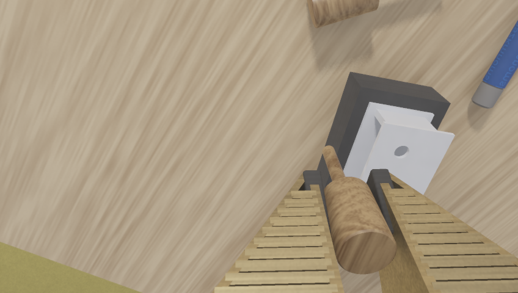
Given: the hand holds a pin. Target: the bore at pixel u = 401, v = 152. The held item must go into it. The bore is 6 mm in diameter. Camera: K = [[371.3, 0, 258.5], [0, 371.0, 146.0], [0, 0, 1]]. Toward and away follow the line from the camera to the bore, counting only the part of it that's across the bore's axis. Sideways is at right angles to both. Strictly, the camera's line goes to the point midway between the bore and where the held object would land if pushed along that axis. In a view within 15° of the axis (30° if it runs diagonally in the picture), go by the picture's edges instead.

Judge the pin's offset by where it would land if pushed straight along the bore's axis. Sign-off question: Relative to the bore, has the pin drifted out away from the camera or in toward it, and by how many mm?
In toward the camera, 17.6 mm

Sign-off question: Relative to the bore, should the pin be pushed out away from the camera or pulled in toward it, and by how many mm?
Out away from the camera, 17.6 mm

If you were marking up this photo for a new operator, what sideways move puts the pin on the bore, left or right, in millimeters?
Right, 24.6 mm

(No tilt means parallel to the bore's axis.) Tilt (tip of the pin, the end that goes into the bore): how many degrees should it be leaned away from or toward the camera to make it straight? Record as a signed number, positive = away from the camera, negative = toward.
-2°

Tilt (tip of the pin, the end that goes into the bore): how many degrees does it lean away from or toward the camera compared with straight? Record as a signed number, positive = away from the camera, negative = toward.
2°

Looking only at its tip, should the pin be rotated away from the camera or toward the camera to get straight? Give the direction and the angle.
Toward the camera, 2°
